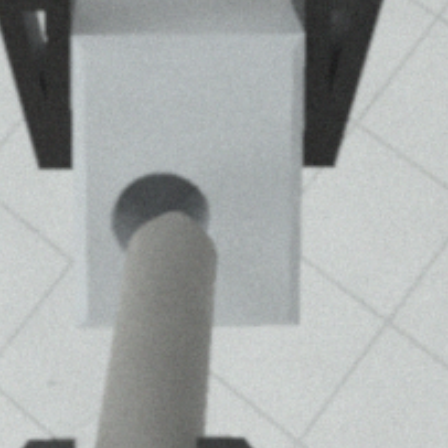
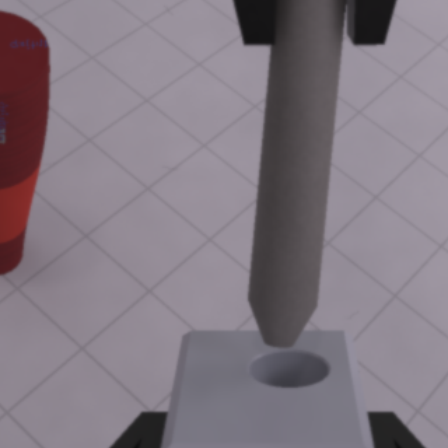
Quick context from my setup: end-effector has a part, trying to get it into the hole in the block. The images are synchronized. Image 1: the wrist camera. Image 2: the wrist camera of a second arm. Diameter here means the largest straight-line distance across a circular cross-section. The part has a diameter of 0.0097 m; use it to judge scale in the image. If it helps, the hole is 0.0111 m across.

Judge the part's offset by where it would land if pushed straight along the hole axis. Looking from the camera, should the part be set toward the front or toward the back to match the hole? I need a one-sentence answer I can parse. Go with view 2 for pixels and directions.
It should be set toward the back.
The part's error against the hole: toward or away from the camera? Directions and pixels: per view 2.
Toward
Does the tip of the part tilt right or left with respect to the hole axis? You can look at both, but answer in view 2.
Left
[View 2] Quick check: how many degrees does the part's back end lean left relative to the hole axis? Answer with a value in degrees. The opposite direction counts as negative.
-5
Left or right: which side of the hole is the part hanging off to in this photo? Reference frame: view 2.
left
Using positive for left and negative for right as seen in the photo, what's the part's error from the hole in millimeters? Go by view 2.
+1.4 mm
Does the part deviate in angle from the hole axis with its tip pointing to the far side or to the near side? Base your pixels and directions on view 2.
Near side
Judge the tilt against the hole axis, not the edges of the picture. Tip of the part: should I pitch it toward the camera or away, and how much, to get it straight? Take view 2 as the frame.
Away, 10°
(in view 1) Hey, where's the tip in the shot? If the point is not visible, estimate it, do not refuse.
[175, 227]
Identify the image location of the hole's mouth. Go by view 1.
[161, 220]
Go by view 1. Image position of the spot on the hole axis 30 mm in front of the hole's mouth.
[168, 335]
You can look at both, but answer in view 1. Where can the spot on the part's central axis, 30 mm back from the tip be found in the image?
[155, 396]
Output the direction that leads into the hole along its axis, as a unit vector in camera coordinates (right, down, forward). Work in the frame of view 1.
[-0.01, -0.20, 0.98]
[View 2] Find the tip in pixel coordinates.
[278, 343]
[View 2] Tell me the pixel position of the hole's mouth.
[288, 367]
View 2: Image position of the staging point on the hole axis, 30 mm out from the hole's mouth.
[289, 159]
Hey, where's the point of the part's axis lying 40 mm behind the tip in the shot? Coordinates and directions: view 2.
[305, 54]
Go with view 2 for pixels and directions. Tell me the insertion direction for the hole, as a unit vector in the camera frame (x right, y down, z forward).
[0.00, 0.97, 0.22]
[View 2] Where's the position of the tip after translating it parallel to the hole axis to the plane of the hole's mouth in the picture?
[278, 369]
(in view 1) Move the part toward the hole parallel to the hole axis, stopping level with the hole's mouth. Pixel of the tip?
[174, 215]
